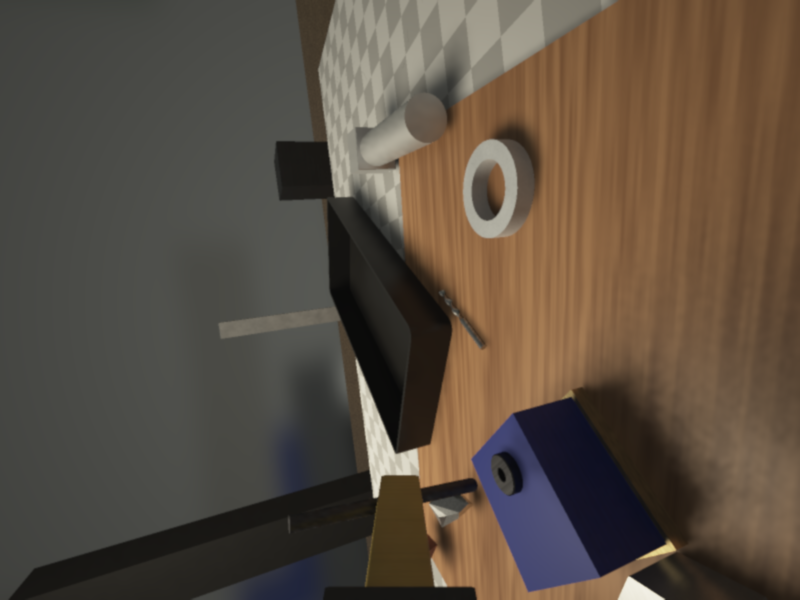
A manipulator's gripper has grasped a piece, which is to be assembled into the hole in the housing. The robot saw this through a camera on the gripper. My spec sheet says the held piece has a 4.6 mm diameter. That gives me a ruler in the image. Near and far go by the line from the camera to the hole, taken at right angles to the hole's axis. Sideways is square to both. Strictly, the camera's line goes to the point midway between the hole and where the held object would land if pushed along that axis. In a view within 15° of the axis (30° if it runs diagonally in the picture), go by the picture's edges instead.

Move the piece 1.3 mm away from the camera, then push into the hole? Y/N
No. That move goes the wrong way. Swing the piece's rear end 5.0° down in the image and 7.3° away from the camera, pivoting on its tip. Move the piece 1.3 mm toward the camera. Then slide it straight in.
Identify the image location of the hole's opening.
[501, 474]
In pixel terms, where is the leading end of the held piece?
[476, 483]
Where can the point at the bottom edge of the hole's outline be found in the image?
[504, 481]
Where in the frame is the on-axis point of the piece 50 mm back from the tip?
[339, 513]
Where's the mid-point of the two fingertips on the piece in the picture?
[399, 486]
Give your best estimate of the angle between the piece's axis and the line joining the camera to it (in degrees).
58.8°
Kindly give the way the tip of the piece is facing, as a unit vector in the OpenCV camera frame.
[0.92, 0.01, 0.40]
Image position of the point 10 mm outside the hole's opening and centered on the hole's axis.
[477, 482]
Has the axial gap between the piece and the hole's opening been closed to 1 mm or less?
No
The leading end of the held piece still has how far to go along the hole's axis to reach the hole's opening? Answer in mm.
9.9 mm
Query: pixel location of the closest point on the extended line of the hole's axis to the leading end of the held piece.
[477, 482]
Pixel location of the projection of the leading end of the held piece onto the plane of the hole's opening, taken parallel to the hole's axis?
[500, 475]
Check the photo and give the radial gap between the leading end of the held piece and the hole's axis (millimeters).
1.3 mm
